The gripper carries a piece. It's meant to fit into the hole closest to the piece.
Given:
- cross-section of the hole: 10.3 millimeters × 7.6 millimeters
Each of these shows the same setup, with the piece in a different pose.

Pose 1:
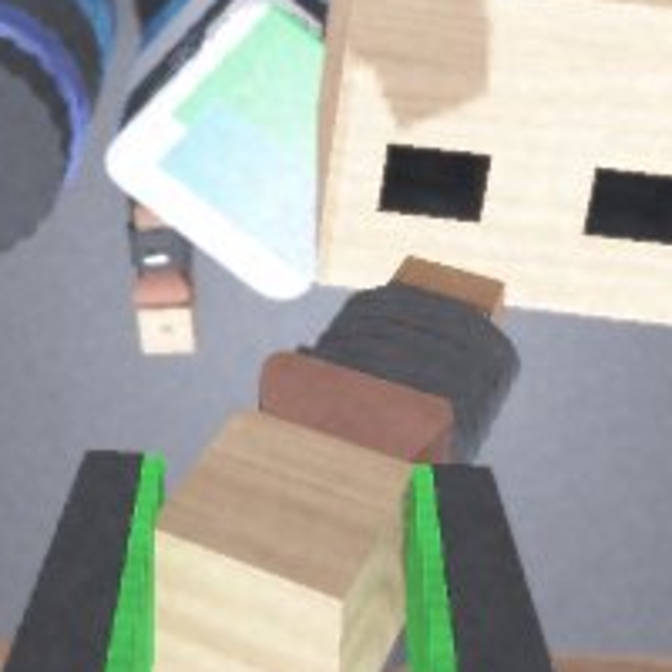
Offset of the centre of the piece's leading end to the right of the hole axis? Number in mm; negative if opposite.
0.3
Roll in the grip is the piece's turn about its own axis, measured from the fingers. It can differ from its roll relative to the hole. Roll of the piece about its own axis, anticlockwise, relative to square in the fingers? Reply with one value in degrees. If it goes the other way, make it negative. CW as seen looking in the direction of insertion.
0
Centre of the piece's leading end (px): [455, 298]
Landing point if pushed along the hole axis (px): [443, 223]

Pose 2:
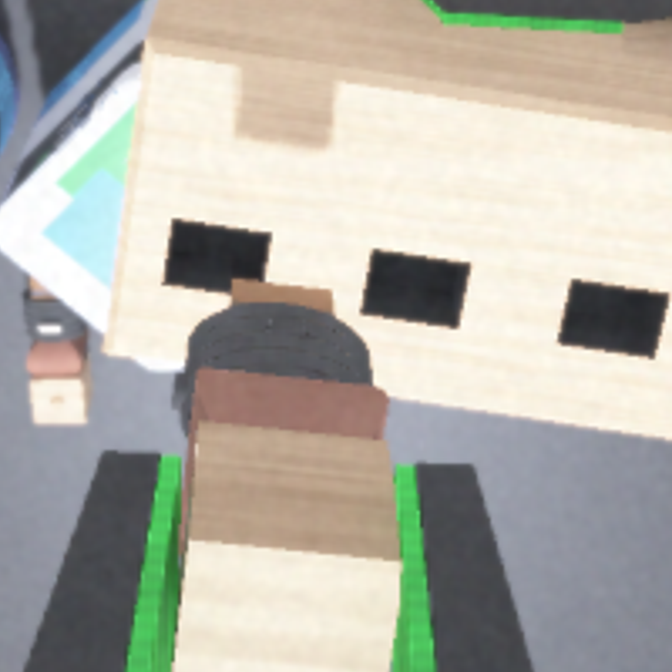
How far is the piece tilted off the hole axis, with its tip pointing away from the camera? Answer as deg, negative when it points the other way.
4
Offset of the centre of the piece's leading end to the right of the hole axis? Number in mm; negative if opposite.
6.4
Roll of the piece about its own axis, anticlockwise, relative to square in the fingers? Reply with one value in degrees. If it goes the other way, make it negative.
-6
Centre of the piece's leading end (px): [278, 315]
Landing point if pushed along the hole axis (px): [281, 250]

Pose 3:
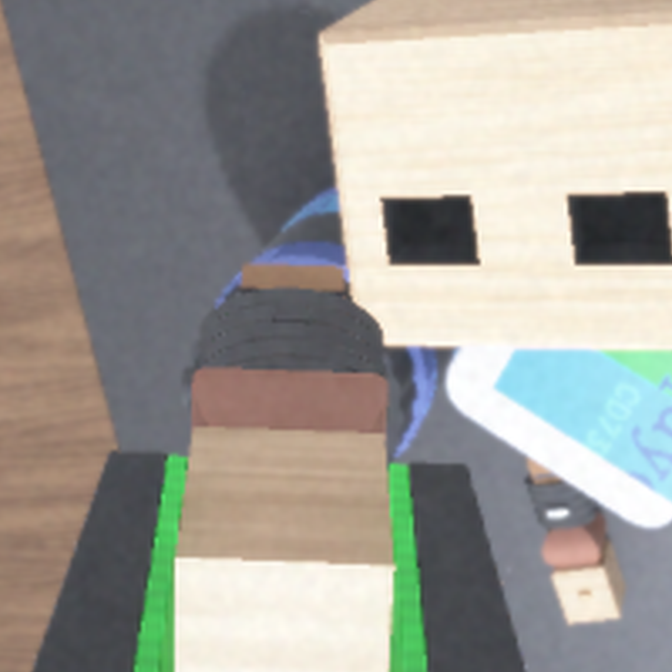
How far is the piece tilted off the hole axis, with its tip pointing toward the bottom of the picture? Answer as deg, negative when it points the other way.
-8
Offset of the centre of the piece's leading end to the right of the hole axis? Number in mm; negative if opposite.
-6.1
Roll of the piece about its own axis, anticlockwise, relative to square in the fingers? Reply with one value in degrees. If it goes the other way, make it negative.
0
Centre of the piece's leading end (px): [292, 295]
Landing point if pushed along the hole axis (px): [376, 206]

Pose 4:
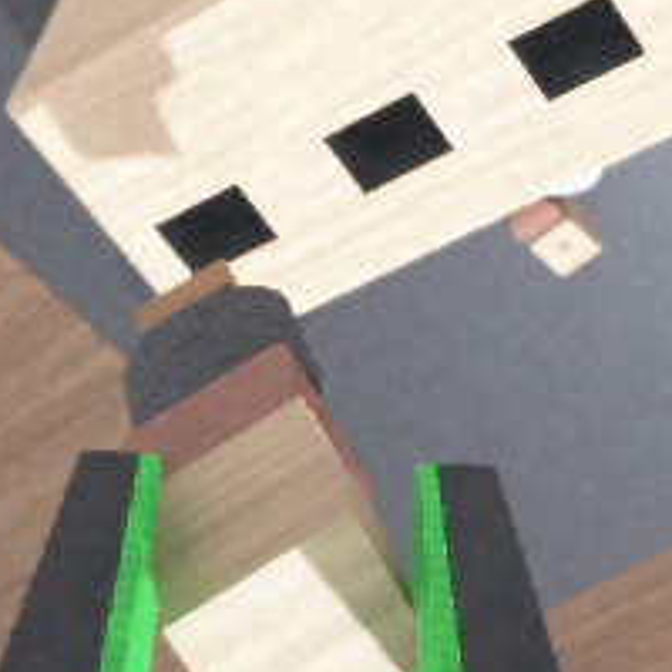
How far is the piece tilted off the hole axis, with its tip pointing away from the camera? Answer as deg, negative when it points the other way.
14
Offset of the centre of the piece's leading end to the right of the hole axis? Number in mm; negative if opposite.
-0.3
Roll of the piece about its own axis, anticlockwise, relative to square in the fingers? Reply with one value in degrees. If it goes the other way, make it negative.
29
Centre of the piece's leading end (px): [195, 309]
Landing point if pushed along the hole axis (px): [213, 229]

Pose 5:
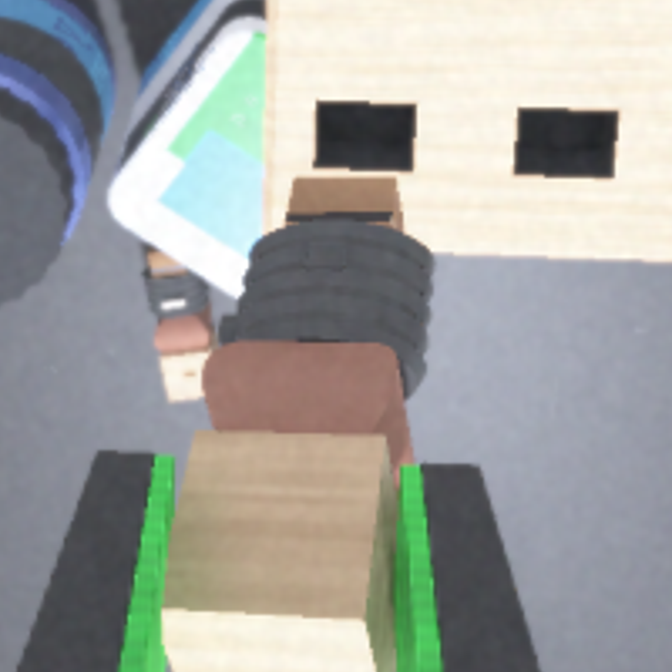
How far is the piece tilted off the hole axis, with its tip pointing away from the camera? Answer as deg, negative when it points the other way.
-17
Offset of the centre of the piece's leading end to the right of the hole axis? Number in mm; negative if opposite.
-1.8
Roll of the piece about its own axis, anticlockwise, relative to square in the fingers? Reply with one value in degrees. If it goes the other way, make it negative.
10
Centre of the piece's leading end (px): [350, 202]
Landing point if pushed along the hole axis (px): [346, 123]
